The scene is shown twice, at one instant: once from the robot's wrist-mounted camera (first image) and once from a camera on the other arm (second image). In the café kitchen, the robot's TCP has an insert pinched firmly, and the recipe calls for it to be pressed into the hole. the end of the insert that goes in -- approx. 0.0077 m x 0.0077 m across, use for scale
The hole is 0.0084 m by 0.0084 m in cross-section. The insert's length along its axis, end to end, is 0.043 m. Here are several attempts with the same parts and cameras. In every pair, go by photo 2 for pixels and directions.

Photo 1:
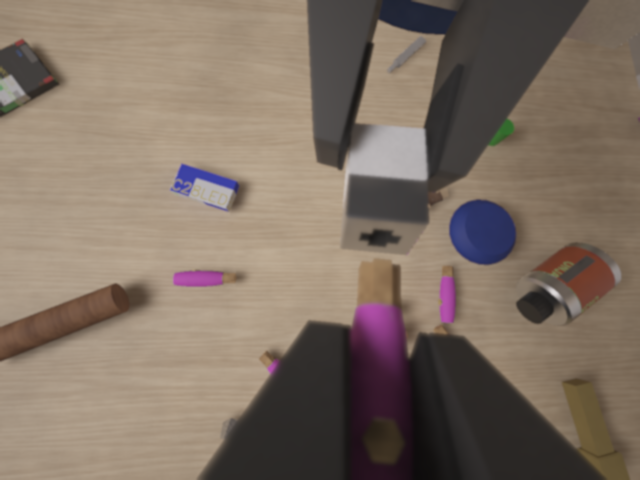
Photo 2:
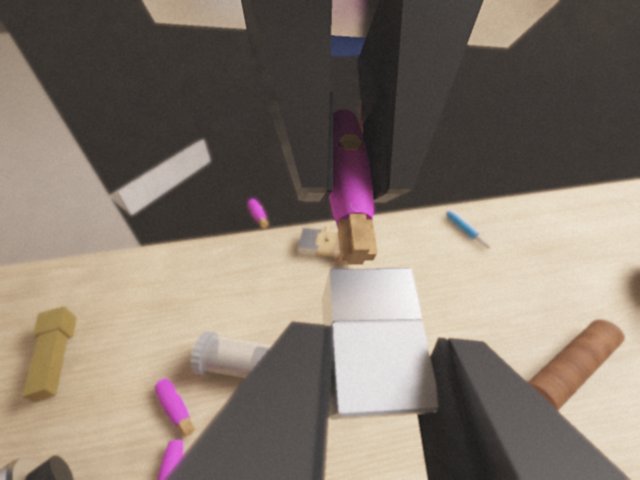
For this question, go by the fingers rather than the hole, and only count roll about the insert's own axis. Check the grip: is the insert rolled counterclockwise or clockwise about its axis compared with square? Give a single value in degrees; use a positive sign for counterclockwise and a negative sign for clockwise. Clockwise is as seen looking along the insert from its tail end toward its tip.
0
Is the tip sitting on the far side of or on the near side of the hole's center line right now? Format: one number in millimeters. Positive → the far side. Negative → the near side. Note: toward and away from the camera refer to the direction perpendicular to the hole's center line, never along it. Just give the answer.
0.0
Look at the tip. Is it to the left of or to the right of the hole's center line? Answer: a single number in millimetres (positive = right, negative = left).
0.0
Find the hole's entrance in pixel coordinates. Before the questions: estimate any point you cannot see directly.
[362, 283]
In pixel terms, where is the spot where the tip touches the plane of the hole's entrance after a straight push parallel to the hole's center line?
[362, 283]

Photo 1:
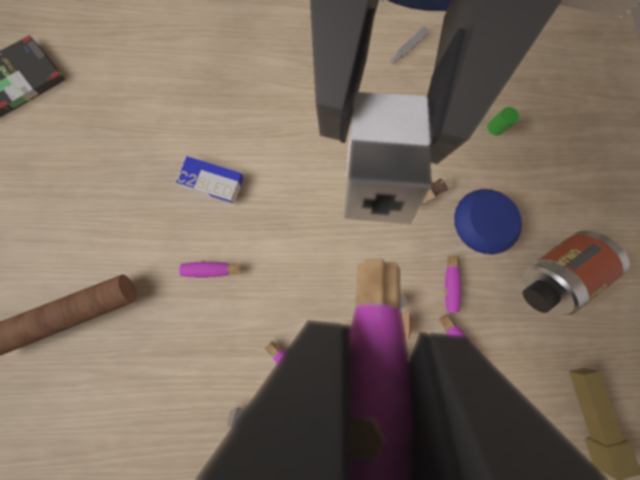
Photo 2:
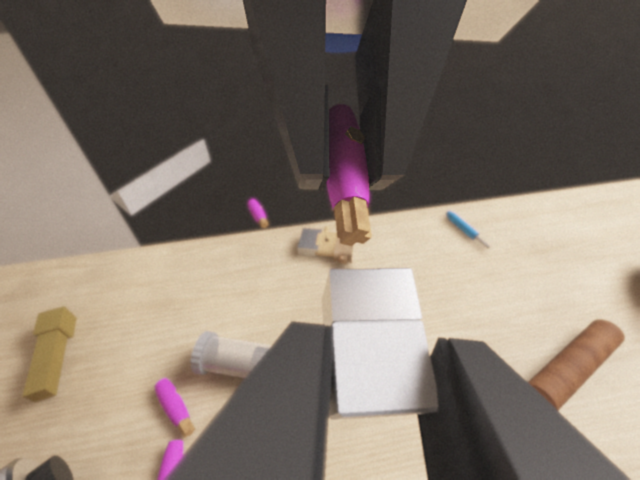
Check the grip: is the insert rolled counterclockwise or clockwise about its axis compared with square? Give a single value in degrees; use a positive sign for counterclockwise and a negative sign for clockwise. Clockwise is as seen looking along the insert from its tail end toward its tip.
25
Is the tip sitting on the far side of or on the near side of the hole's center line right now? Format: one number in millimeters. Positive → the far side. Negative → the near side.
2.4
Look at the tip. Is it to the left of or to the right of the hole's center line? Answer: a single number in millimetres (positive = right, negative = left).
-0.4
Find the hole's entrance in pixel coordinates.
[362, 283]
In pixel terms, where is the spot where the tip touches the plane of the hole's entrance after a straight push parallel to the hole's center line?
[360, 288]

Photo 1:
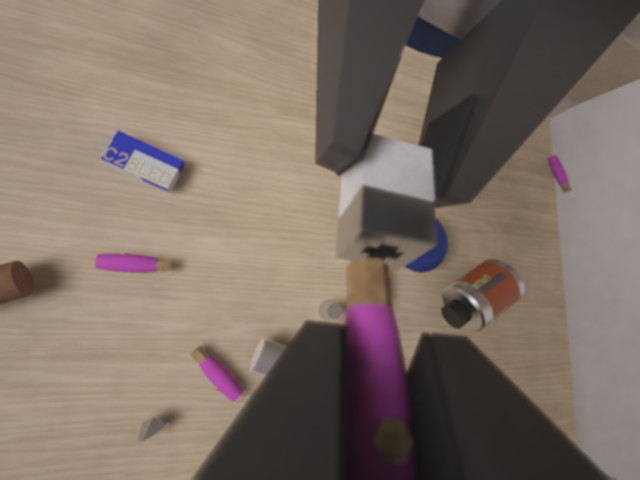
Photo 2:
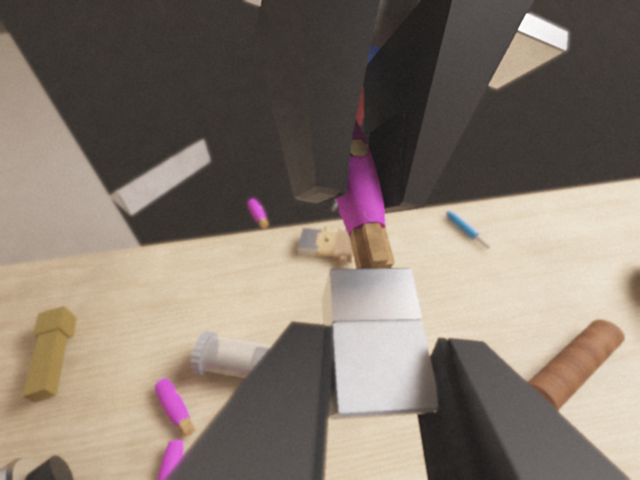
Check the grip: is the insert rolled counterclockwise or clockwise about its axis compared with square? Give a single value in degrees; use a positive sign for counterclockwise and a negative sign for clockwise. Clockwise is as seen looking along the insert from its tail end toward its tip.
-11
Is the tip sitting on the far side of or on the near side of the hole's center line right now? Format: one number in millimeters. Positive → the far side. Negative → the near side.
0.7
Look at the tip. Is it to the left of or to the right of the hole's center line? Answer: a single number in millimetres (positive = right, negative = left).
3.3
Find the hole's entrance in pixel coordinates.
[362, 283]
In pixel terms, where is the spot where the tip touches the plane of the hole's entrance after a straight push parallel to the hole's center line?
[378, 282]
